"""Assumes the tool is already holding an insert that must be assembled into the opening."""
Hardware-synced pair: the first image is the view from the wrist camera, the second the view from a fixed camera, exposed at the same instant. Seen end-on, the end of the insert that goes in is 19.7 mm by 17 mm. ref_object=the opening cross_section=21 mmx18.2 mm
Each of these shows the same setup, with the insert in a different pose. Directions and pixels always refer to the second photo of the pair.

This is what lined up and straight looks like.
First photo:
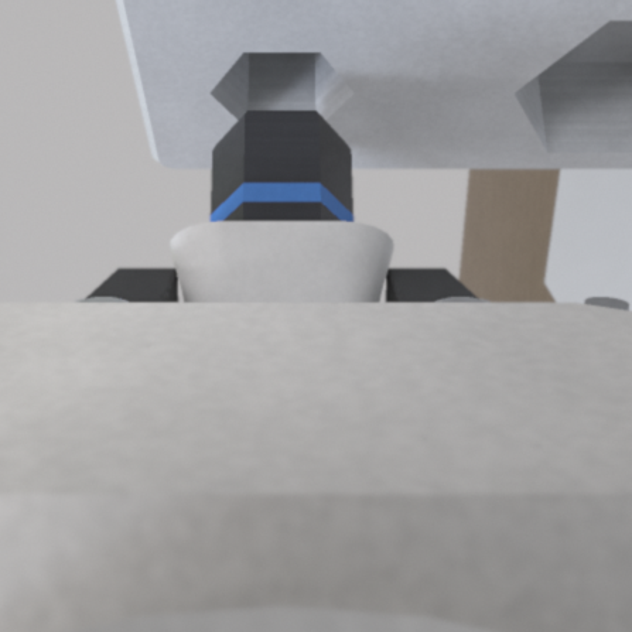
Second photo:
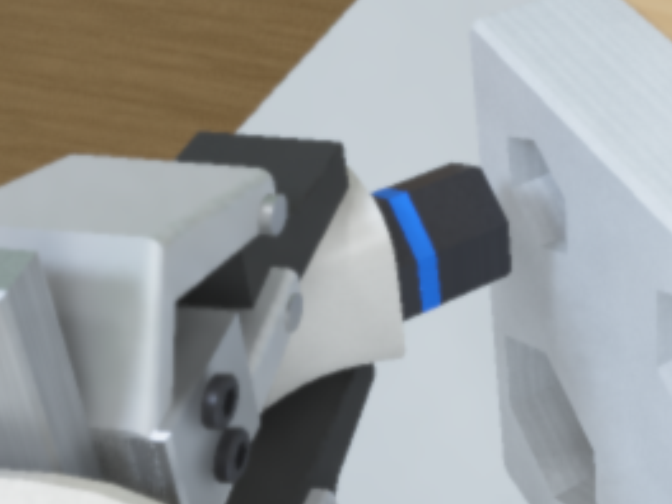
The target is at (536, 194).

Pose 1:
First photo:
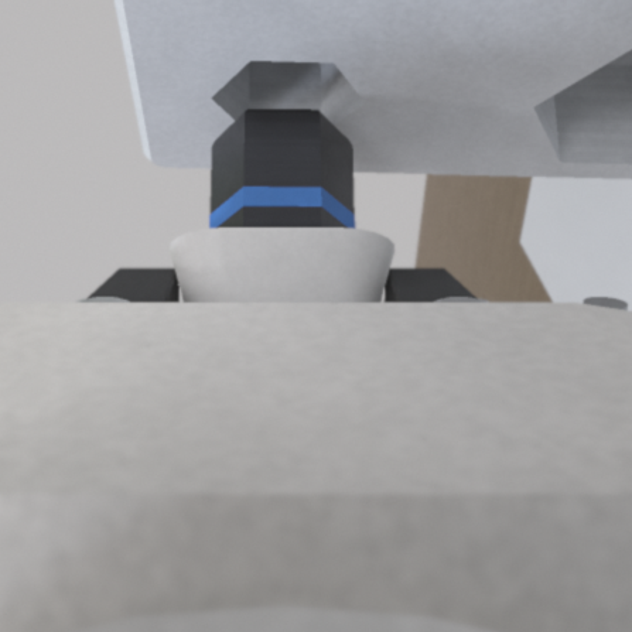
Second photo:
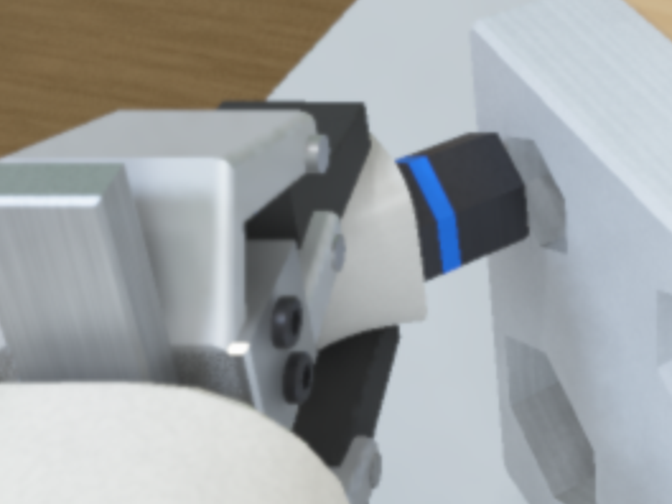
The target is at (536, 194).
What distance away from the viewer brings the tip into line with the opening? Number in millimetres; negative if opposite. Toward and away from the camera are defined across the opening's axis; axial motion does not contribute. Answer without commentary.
-3.1

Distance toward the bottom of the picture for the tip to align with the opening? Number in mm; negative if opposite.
3.7

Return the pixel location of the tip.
(502, 182)

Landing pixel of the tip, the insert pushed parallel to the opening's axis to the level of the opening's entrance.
(521, 174)

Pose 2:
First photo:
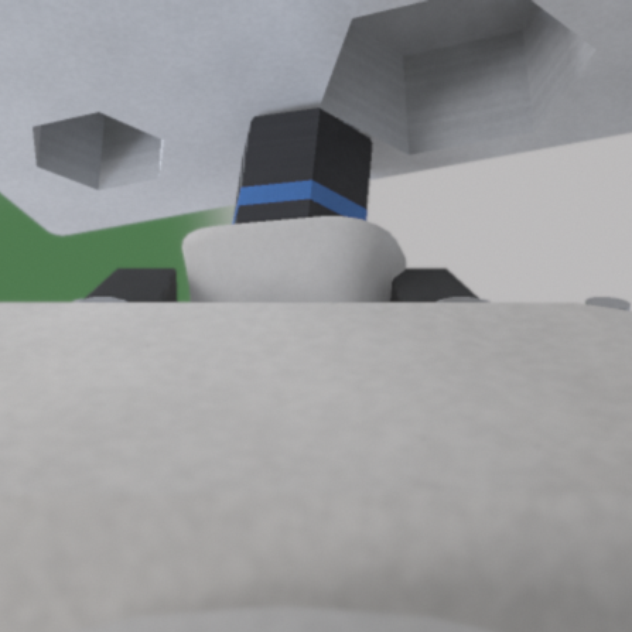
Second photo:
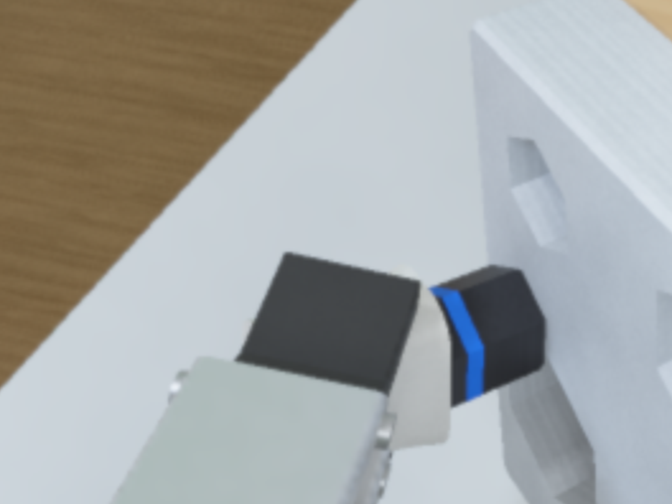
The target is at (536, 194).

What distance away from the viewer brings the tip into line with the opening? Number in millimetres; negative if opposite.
-25.7

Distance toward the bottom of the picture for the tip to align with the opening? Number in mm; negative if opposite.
-16.3

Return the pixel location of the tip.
(520, 314)

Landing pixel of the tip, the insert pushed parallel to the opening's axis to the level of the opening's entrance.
(525, 311)
